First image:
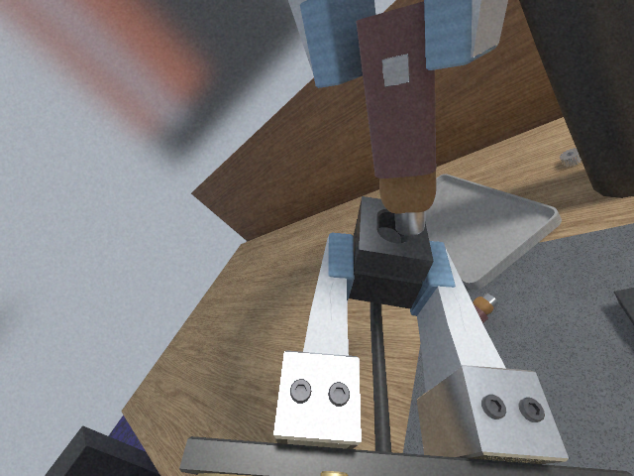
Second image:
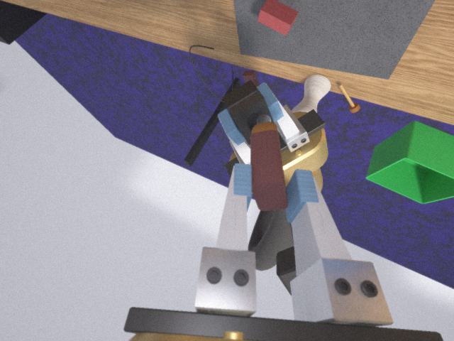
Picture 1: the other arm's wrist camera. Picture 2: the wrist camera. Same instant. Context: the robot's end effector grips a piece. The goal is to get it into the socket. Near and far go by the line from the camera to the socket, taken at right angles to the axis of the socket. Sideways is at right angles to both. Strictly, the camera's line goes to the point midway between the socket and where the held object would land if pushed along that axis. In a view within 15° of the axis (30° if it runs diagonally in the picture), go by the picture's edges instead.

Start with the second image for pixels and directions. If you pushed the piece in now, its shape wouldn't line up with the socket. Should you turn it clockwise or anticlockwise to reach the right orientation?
Turn it anticlockwise.
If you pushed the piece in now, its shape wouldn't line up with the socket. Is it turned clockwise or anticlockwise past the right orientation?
It's turned clockwise past it.
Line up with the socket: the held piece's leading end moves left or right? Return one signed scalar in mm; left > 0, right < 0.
4.4
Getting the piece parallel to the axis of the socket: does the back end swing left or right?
right
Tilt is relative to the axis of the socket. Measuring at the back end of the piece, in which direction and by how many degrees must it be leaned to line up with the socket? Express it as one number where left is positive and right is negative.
-18°
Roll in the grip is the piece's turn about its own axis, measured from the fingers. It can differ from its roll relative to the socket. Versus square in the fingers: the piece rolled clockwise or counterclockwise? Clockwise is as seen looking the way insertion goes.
counterclockwise
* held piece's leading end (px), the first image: [410, 222]
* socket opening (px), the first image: [393, 224]
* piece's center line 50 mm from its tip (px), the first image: [398, 32]
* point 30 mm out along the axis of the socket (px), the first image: [422, 133]
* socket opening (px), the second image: [255, 123]
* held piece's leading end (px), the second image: [264, 124]
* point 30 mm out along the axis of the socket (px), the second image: [275, 156]
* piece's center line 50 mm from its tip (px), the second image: [269, 190]
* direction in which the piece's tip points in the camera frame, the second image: [0.06, -0.77, 0.63]
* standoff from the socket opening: 2.9 mm
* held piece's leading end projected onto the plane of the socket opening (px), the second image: [263, 121]
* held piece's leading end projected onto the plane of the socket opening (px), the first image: [408, 229]
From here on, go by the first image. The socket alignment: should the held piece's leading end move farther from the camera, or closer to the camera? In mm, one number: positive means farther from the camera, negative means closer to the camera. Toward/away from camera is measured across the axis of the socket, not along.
0.2
